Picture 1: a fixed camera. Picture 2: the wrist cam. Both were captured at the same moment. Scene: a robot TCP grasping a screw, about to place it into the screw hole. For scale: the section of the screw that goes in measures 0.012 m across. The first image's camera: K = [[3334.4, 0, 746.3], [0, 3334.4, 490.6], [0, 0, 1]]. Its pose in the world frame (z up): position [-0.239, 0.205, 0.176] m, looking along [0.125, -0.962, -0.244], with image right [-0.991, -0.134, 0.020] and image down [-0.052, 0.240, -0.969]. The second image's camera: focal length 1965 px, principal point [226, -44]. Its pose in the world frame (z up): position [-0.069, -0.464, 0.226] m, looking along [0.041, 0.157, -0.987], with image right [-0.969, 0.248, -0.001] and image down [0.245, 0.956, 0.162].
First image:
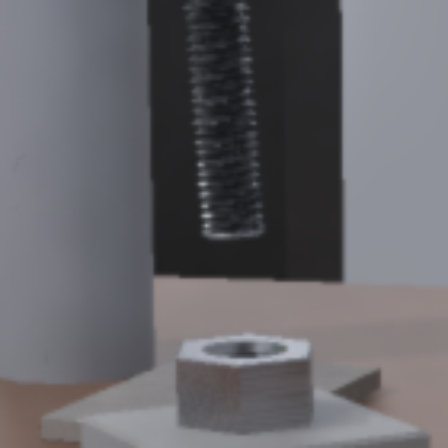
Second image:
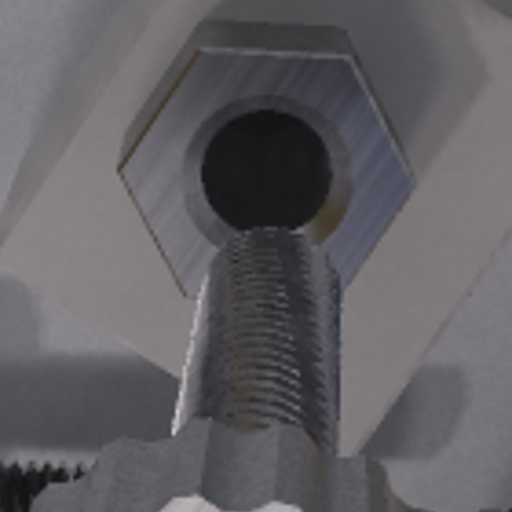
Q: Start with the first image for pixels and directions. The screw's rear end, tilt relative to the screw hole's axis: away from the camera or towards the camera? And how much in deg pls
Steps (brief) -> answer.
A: If it were straight, the screw would be seen about 80° from end-on
It's seen about 81° from end-on
Its rear end leans 81 - 80 = 1° away from the camera, so its tip points towards the camera
Answer: 1 degree away
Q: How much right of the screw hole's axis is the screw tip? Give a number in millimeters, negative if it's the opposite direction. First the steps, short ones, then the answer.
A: Tip at [234, 233], screw hole at [244, 349]
Gap along the axis ≈ 23.2 mm
Pushed straight in, it lands at [236, 352]
Its miss has a component of 8.8 px left
Scale that way ≈ 5.21 px/mm
Offset = 8.8 / 5.21 = 1.7 mm
Answer: -1.7
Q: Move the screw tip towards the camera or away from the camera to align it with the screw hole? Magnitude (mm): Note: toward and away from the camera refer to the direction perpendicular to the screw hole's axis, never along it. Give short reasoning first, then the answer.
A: The first image: tip at [234, 233], screw hole at [244, 349]
The second image: tip at [271, 290], screw hole at [267, 179]
Let g be the gap along the axis, d the offset away from the first image's camera, and s the offset to the right in the first image
s ≈ -1.7 mm
In the first image it looks 22.1 mm out along the axis: 0.98 g + 0.2 d = 22.1
In the second image it looks 9.5 mm out along the axis: 0.27 g - 0.86 d - 0.43 s = 9.5
Solving: g = 23.1 mm, d = -2.9 mm
Answer: 2.9 mm away
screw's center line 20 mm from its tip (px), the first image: [226, 129]
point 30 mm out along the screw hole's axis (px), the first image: [242, 196]
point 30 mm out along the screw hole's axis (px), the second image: [274, 279]
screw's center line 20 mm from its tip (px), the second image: [262, 382]
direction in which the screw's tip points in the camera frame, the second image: [0.06, -0.18, 0.98]
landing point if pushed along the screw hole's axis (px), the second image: [266, 211]
